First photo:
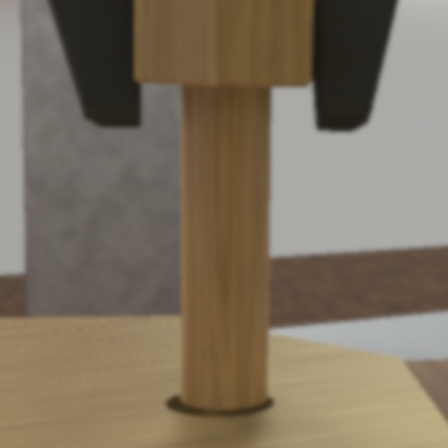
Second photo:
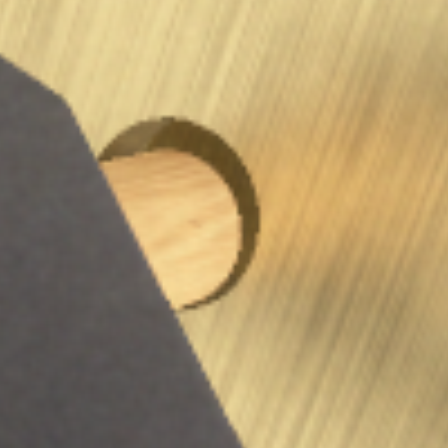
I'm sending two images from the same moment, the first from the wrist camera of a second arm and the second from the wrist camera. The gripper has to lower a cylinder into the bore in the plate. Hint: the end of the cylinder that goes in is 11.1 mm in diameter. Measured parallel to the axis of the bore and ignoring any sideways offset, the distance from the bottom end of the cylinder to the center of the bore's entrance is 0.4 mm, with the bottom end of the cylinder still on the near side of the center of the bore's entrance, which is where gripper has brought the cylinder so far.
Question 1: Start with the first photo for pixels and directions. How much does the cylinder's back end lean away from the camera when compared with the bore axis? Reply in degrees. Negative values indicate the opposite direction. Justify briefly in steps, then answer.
If it were straight, the cylinder would be seen about 75° from end-on
It's seen about 75° from end-on
Its back end leans 75 - 75 = 0°
Answer: 0

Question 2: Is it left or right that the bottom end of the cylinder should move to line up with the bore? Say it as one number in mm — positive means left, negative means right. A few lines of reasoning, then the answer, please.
Tip at (224, 397), bore at (220, 402)
Gap along the axis ≈ 0.4 mm
Pushed straight in, it lands at (224, 400)
Its miss has a component of 4.1 px right
Scale that way ≈ 7.88 px/mm
Offset = 4.1 / 7.88 = 0.5 mm
Answer: 0.5
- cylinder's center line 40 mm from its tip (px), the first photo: (227, 85)
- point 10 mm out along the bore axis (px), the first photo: (220, 326)
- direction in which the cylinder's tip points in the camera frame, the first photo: [-0.03, 0.99, 0.15]
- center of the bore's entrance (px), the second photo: (170, 214)
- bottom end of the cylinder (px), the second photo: (169, 227)
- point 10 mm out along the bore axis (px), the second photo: (102, 234)
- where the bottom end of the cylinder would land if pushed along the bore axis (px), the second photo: (172, 226)
